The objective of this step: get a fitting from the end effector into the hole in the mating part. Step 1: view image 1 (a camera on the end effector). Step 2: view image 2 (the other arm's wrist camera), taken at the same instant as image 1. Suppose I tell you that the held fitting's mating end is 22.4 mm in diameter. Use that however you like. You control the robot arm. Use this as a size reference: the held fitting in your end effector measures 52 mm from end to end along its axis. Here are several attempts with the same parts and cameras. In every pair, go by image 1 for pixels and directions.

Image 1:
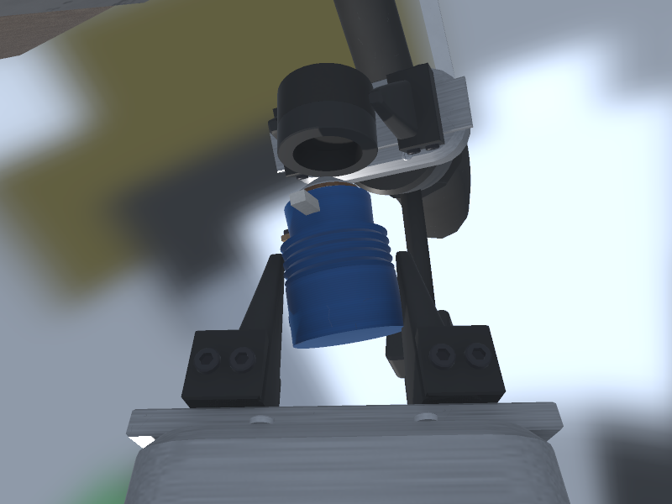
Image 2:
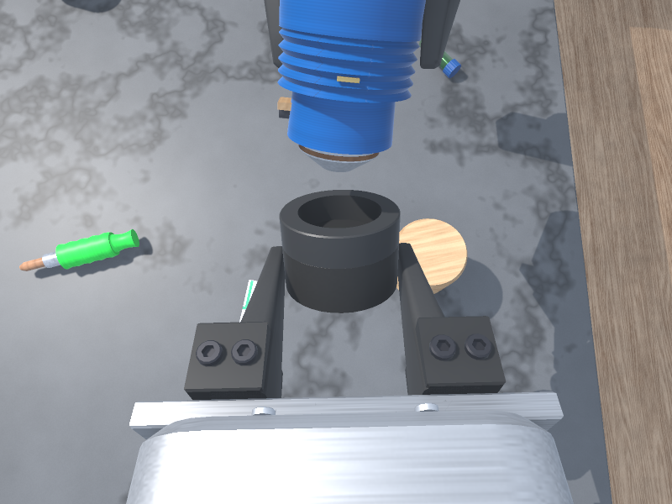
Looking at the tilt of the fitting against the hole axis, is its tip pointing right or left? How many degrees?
Left, 7°

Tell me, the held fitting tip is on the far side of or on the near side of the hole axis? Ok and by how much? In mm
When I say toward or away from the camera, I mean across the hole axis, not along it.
Near side, 2.9 mm

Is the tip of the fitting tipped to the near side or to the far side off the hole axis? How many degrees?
Far side, 1°
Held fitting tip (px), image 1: (323, 182)

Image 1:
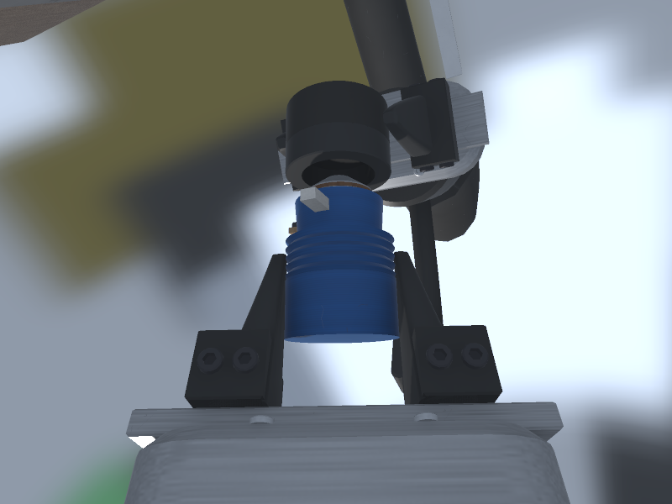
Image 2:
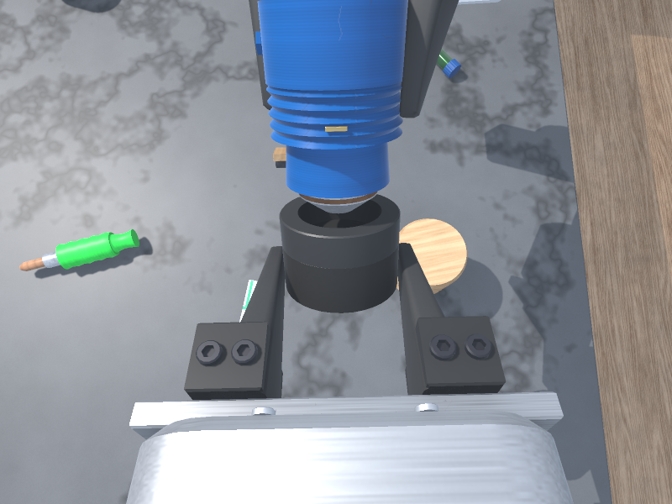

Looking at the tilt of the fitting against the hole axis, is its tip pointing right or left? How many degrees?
0°

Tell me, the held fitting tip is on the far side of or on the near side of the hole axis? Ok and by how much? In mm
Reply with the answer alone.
Far side, 0.8 mm

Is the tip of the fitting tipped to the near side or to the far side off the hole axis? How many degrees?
0°
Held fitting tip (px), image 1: (338, 180)
